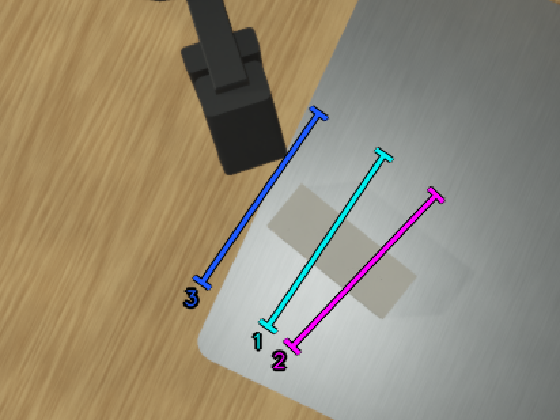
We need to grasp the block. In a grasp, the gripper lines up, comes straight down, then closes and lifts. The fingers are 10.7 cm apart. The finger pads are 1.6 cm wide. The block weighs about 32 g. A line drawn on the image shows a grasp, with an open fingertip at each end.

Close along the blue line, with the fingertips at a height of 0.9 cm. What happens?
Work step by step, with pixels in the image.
Open fingertips: (202, 282) and (318, 113)
Way in: clear.
Between the pads: nothing. They close 0.3 cm to the side of it.
Answer: The fingers miss it, and close on air.
